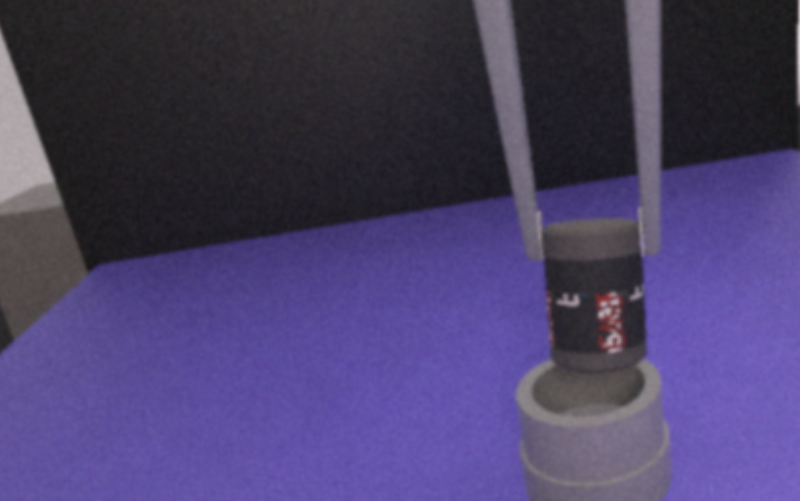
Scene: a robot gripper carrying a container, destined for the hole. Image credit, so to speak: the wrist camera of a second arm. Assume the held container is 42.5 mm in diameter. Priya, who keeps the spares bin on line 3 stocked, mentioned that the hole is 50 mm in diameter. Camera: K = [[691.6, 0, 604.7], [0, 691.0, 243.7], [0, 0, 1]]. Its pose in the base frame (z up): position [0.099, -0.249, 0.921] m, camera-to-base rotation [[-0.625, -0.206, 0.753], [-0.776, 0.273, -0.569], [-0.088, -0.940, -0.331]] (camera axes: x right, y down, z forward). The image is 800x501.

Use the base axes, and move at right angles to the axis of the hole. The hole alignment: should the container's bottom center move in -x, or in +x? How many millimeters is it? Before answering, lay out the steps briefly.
Move right ≈ -5.9 mm, along [-0.57, -0.82, 0.00]
Move away from the camera ≈ -3.7 mm, along [0.82, -0.57, 0.00]
x: -5.9 × -0.57 + -3.7 × 0.82 = 0.3 mm
So: 0.3 mm +x
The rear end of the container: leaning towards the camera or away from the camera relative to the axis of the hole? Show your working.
If it were straight, the container would be seen about 61° from end-on
It's seen about 72° from end-on
Its rear end leans 72 - 61 = 11° away from the camera, so its bottom points towards the camera
So: Away
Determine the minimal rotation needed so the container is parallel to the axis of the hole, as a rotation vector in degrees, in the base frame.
[-8, -7, 0]
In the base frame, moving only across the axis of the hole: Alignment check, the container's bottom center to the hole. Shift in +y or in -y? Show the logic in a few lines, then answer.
Move right ≈ -5.9 mm, along [-0.57, -0.82, 0.00]
Move away from the camera ≈ -3.7 mm, along [0.82, -0.57, 0.00]
y: -5.9 × -0.82 + -3.7 × -0.57 = 6.9 mm
So: +y
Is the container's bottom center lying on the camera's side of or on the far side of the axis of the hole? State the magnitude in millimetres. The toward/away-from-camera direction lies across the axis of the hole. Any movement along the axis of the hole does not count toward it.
3.7 mm to the far side
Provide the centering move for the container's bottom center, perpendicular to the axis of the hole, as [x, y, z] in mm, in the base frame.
[0.3, 7.0, 0.0]
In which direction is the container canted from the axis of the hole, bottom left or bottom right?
Left
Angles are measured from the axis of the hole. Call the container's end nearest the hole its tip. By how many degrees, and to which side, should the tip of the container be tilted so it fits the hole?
3° to the right
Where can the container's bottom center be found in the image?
(599,358)
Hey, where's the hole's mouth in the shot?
(588,384)
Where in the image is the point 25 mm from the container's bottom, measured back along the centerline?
(596,302)
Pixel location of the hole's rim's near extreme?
(591,416)
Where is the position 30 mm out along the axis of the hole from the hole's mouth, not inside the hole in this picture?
(581,322)
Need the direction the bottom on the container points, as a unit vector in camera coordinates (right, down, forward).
[0.06, 0.99, 0.15]
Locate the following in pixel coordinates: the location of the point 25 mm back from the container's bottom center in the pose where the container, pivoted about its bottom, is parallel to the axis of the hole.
(593,306)
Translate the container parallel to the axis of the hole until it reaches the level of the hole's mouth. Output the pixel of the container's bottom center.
(601,378)
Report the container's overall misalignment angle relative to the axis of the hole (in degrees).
11
